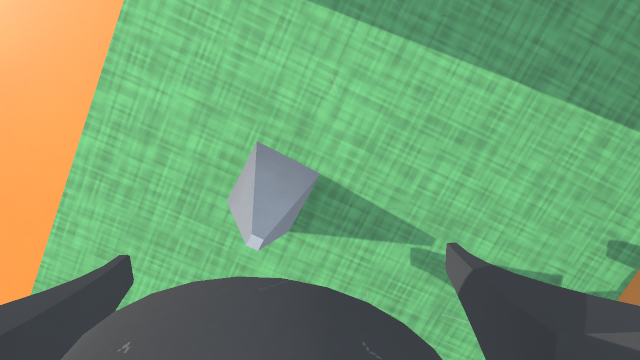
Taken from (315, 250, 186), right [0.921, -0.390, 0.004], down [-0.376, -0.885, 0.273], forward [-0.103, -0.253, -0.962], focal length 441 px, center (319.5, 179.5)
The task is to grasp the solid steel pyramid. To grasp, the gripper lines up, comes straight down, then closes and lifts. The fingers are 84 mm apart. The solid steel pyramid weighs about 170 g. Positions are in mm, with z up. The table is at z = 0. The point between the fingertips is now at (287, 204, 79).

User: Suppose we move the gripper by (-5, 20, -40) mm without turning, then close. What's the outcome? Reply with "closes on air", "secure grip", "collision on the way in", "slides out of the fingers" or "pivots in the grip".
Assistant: closes on air

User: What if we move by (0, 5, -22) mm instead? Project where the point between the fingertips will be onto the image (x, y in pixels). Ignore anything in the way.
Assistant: (287, 218)

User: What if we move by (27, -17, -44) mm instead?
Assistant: (381, 221)

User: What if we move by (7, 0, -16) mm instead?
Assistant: (311, 230)
